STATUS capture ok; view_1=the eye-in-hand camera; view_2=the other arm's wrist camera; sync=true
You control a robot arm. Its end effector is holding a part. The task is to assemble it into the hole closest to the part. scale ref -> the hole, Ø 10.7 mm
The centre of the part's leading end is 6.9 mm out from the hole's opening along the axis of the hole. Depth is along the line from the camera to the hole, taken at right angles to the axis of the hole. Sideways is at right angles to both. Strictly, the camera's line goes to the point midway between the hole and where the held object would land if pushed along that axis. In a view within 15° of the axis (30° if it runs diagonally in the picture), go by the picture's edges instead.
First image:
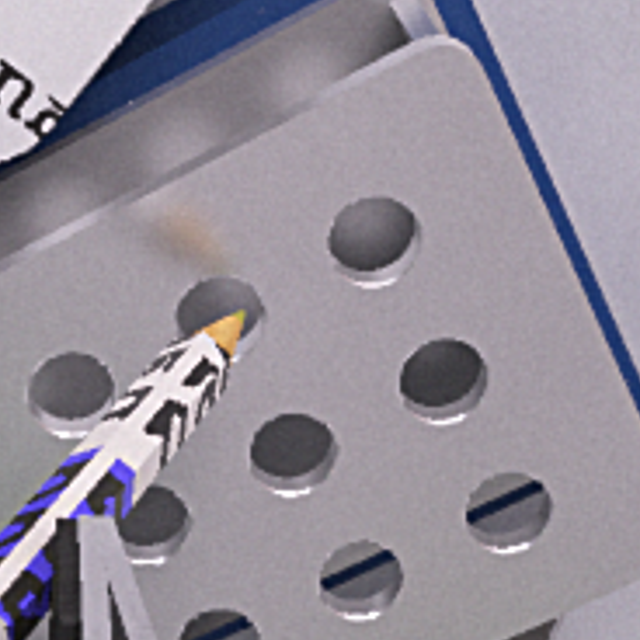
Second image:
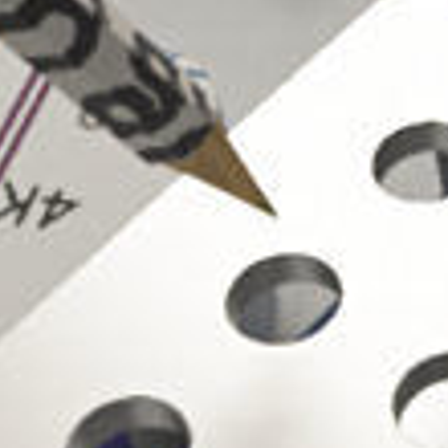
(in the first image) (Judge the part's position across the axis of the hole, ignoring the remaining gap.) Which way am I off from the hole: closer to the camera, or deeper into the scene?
Closer to the camera.
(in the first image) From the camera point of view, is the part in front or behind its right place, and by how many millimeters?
In front, 2.8 mm
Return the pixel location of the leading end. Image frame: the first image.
(242, 313)
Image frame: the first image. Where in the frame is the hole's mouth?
(220, 319)
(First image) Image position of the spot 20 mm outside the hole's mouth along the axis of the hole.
(233, 384)
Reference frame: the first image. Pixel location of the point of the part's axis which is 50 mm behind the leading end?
(92, 491)
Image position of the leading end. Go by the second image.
(277, 217)
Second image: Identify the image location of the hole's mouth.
(284, 297)
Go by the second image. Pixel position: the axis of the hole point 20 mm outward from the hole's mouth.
(240, 152)
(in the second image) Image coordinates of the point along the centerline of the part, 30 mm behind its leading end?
(78, 41)
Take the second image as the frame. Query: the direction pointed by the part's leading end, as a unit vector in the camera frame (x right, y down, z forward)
[0.33, 0.41, 0.85]
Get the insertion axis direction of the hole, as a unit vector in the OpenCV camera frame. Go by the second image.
[0.01, 0.59, 0.81]
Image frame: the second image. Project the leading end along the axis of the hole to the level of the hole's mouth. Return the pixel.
(291, 264)
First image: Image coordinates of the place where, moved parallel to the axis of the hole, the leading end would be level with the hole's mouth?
(237, 292)
